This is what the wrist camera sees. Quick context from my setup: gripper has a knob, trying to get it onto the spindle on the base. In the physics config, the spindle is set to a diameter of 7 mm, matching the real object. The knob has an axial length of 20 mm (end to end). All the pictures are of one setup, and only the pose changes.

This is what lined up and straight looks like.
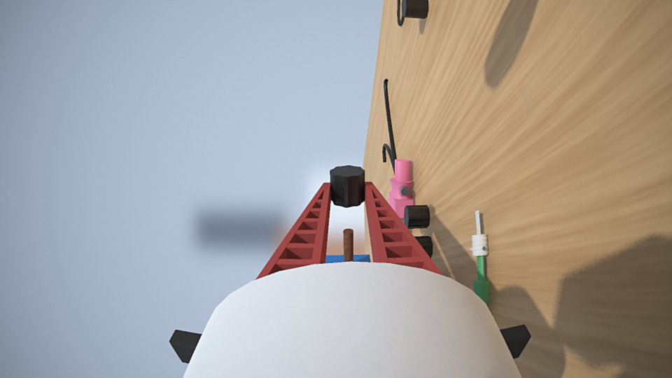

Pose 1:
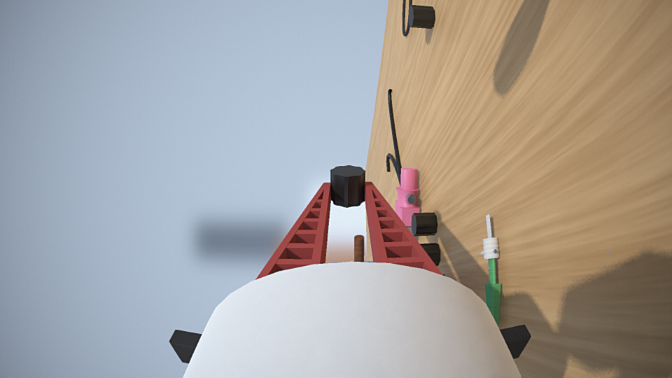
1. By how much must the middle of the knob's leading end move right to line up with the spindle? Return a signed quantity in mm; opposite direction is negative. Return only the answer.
+7.4
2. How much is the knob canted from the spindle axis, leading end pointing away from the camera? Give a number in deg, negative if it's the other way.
+2

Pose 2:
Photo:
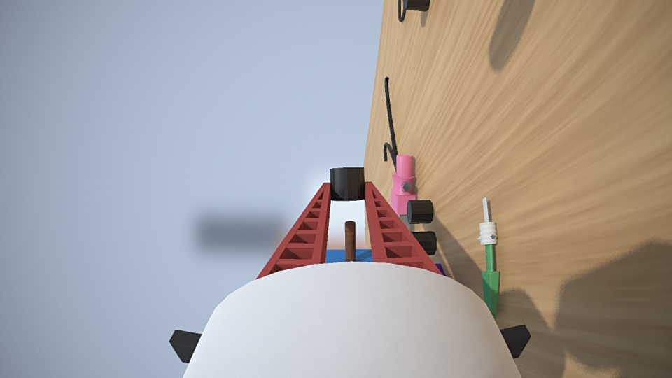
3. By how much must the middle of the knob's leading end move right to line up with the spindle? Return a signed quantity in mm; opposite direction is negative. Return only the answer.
+1.1
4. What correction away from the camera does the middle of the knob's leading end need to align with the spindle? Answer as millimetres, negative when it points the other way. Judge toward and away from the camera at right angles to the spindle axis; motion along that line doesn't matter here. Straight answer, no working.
-1.6
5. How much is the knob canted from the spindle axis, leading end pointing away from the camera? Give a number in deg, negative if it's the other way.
-20

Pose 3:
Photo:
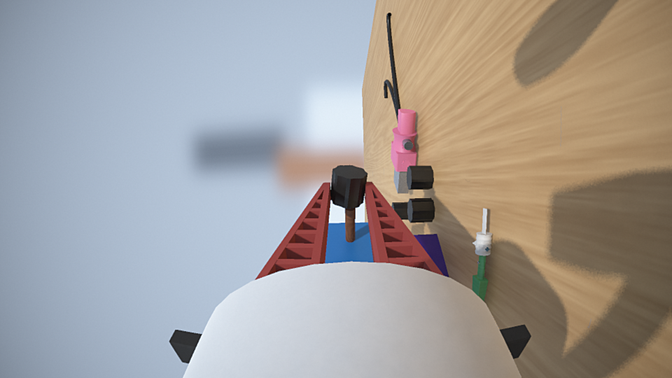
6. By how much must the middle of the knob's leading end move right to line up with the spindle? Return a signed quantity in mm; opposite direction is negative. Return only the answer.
+2.2
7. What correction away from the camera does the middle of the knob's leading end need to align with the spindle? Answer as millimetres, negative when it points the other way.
0.0
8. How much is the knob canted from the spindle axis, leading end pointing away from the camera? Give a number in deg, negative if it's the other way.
-13

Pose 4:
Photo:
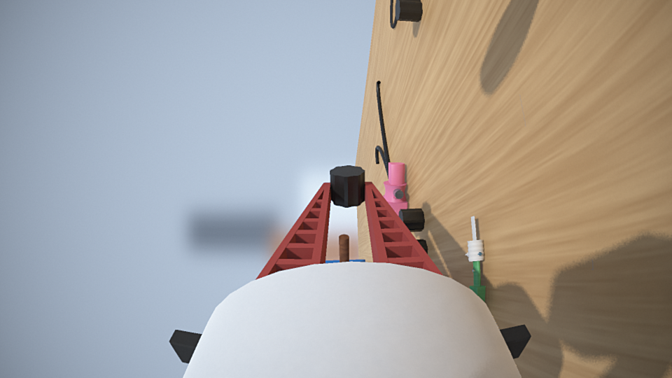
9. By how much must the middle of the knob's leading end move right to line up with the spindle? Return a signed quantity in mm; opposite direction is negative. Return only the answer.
-3.0
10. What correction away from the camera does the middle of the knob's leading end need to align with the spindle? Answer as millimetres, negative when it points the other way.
-1.8
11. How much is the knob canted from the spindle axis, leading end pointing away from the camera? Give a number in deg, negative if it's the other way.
0

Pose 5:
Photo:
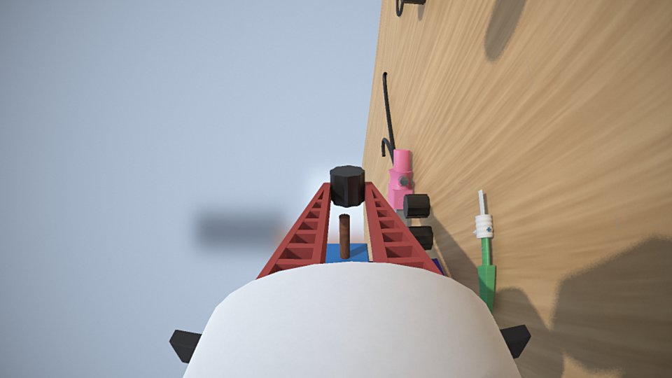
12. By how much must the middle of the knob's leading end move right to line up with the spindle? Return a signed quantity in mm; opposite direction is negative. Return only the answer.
-2.4
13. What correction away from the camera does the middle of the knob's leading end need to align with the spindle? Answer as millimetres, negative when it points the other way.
-3.9
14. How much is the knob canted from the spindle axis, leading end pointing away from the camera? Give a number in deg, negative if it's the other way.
0
